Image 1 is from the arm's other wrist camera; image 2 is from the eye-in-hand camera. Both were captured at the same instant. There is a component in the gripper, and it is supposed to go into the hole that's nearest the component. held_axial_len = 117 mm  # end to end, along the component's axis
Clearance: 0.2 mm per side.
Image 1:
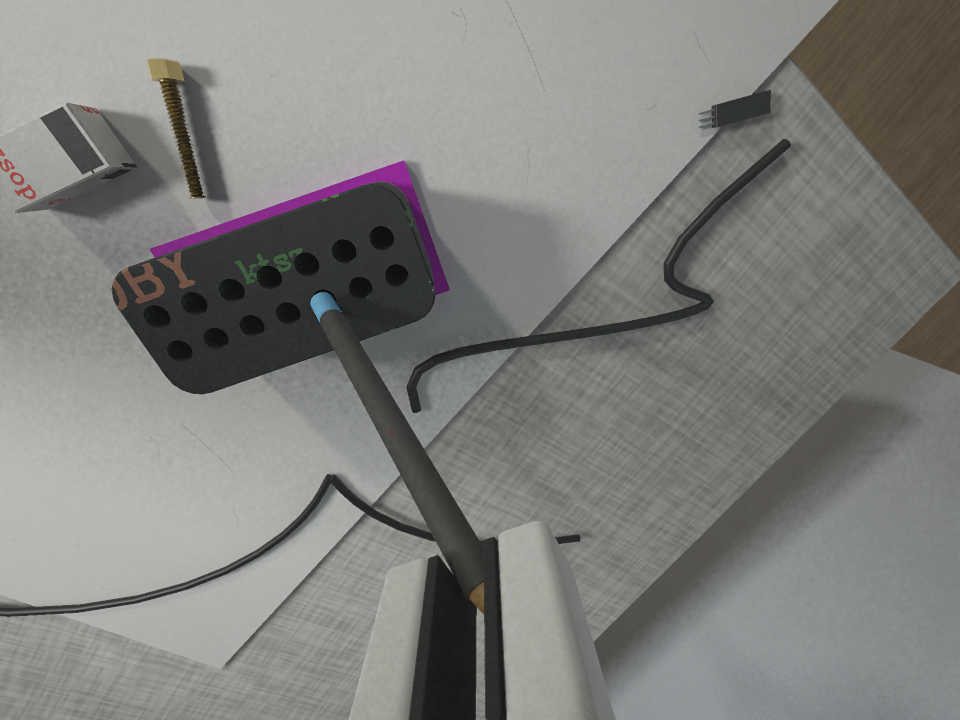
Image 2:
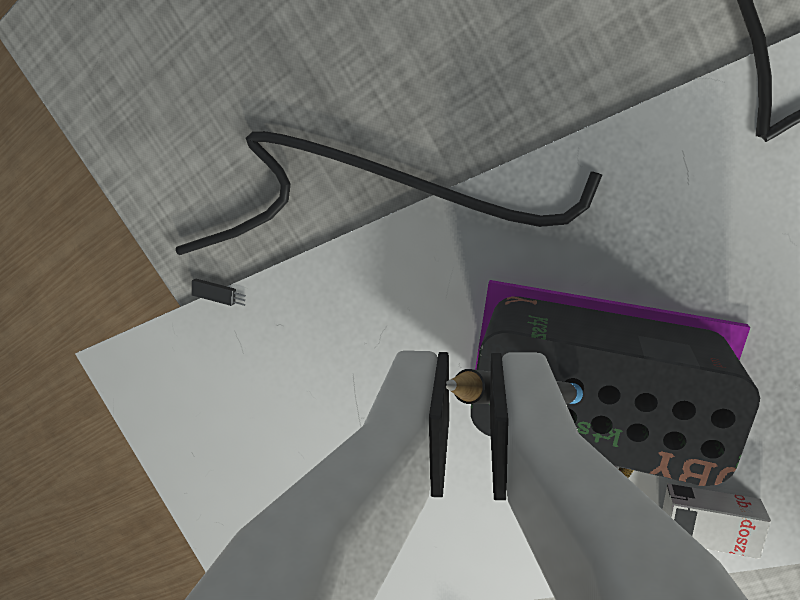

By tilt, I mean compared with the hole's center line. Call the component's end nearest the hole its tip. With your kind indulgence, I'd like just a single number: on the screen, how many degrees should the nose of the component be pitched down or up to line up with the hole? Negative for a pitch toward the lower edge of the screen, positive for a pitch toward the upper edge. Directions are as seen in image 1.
-17.5°
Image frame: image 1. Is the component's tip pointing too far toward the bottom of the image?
No
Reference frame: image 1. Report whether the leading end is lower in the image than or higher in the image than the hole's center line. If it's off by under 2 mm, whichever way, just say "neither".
neither
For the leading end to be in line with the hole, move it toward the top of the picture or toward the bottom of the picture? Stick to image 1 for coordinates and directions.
Down
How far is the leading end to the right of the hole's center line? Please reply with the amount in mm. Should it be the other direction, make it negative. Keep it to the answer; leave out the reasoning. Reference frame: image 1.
-0.4
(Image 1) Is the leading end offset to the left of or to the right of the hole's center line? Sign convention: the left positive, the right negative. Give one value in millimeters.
0.4
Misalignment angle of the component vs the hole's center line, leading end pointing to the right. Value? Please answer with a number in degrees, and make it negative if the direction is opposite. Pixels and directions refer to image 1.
-23.6
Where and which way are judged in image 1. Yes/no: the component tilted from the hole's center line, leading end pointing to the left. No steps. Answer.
Yes
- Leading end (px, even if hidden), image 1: (321, 300)
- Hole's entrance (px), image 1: (324, 301)
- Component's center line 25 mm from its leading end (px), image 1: (345, 343)
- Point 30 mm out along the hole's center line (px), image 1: (304, 329)
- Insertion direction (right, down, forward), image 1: [-0.13, -0.39, 0.91]
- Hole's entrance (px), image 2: (573, 387)
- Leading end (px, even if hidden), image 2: (572, 393)
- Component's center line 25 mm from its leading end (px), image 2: (556, 392)
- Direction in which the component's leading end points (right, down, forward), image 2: [0.48, 0.16, 0.87]
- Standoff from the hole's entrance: 2.8 mm
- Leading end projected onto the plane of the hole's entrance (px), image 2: (572, 389)
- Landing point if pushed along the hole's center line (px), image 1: (322, 298)
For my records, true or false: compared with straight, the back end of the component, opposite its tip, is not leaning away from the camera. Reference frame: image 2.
True
